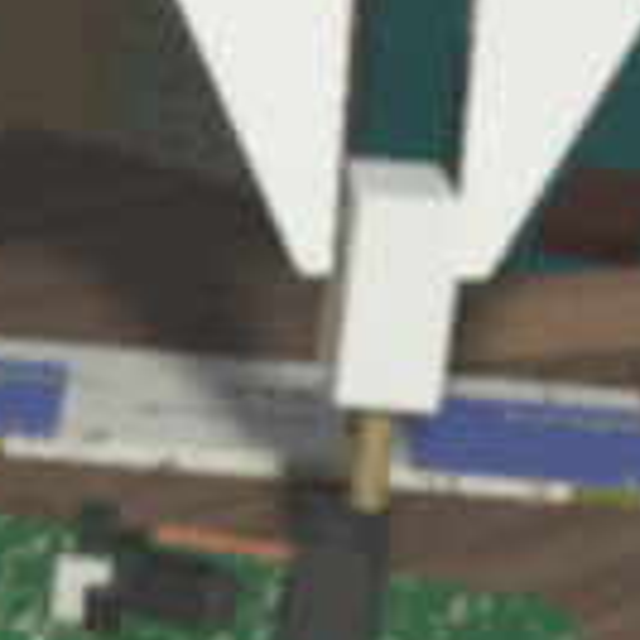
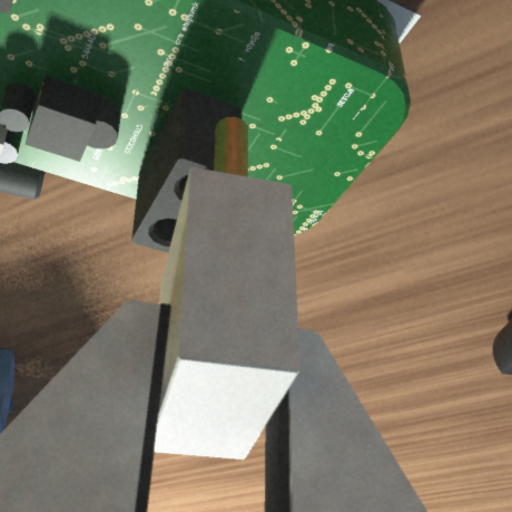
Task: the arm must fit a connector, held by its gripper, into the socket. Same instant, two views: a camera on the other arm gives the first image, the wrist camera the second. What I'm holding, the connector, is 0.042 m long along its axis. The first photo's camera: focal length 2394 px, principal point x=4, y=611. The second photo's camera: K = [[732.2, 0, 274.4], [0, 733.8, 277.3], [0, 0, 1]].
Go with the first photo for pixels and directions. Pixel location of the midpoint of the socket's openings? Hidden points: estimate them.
x=345, y=522

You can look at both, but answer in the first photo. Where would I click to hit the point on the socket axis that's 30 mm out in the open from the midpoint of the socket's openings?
x=375, y=296

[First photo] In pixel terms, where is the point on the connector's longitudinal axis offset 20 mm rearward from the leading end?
x=379, y=346

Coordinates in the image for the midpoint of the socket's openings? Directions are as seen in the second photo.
x=184, y=212

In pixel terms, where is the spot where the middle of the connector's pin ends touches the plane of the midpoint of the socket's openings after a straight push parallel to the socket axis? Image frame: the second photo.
x=223, y=157

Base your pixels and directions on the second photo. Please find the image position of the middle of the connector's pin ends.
x=223, y=158

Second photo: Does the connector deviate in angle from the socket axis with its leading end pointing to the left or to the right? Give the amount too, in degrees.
0°

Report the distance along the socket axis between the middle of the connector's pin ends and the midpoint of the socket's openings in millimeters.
0.2 mm

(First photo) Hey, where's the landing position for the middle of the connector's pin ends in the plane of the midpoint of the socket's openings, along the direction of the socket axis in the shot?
x=361, y=491

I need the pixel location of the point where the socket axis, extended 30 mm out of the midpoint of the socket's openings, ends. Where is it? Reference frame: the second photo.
x=174, y=375

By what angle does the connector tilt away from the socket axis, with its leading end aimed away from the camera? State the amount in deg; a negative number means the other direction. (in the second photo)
0

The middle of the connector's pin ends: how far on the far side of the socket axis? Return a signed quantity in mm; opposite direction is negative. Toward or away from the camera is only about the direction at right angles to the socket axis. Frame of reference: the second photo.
-13.1

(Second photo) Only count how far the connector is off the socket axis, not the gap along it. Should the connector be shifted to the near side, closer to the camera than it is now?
No

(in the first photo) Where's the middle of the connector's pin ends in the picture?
x=361, y=490

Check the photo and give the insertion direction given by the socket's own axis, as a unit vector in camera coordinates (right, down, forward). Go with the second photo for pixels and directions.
[-0.03, -0.81, 0.58]

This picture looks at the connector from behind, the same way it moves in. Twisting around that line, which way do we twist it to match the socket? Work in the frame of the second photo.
Clockwise.

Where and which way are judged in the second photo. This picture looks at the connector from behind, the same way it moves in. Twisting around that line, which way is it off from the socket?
Counterclockwise.
